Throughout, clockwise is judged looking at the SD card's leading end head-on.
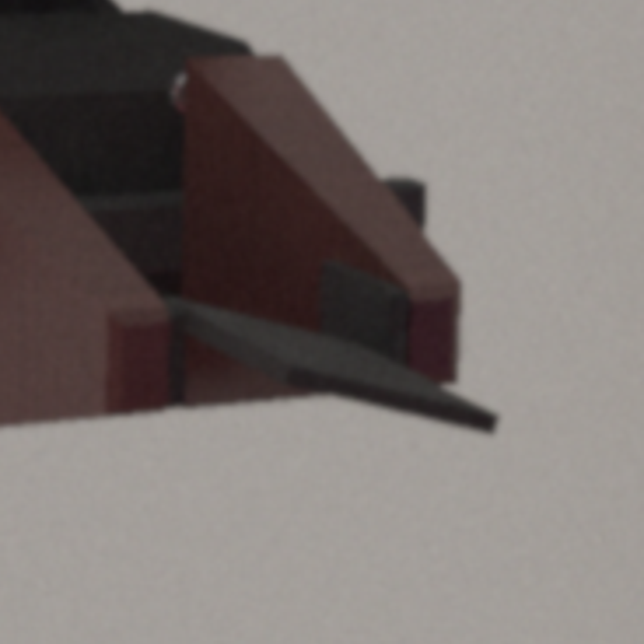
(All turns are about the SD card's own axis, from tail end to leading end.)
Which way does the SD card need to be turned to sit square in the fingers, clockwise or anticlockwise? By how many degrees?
Anticlockwise, 17°
